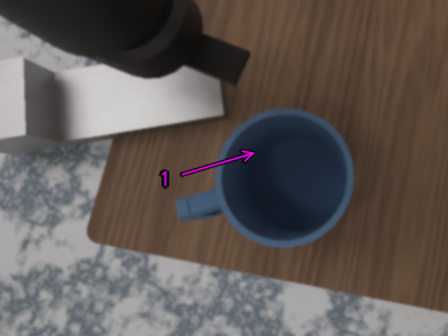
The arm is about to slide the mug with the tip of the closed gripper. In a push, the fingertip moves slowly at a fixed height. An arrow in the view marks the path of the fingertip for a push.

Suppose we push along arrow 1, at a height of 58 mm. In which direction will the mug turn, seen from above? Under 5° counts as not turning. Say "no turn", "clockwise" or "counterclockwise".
clockwise
